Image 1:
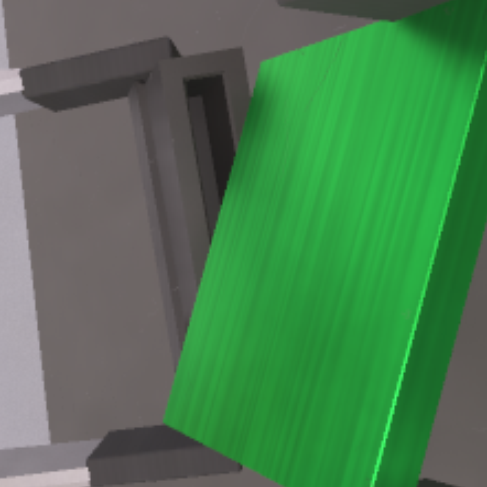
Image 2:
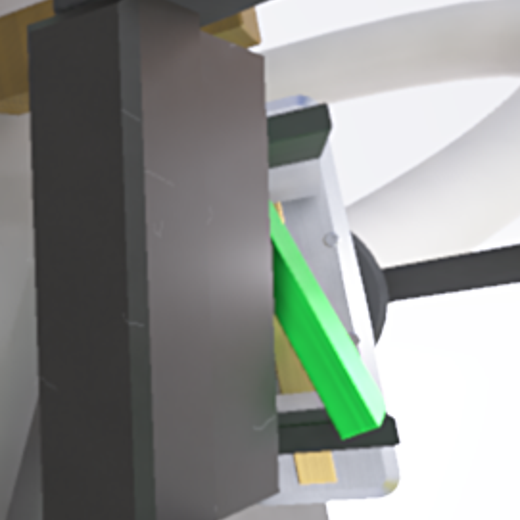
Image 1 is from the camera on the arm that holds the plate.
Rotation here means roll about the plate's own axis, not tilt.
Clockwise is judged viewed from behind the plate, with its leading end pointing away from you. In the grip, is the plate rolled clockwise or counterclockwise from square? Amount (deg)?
16° clockwise
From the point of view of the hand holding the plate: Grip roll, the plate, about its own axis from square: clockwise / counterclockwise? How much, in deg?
16° clockwise
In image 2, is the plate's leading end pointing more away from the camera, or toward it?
Toward
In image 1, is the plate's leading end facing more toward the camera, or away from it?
Away
